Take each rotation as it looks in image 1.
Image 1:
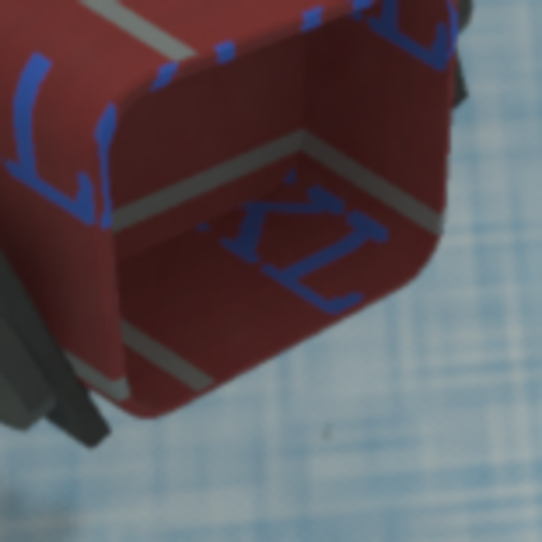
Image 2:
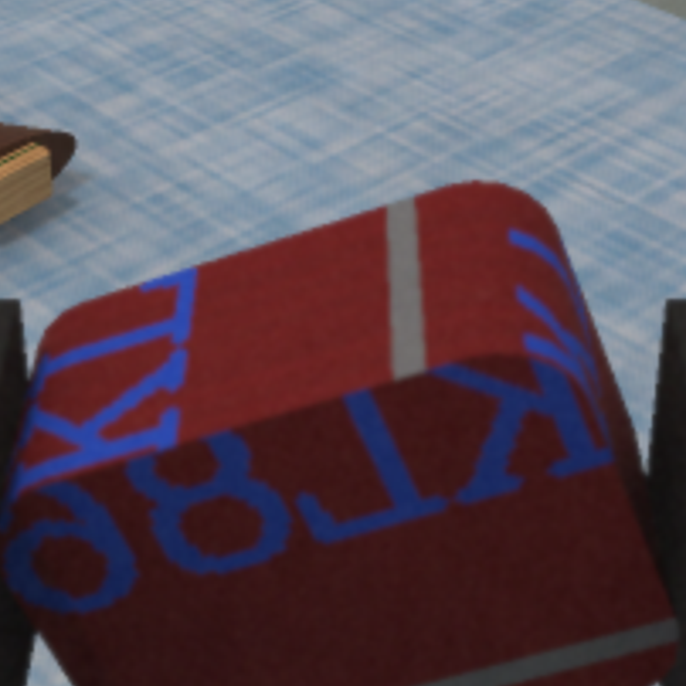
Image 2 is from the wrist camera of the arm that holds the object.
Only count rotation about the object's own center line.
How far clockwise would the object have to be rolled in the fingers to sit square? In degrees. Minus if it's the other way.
-21

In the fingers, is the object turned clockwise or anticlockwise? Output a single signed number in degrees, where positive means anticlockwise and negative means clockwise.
-21
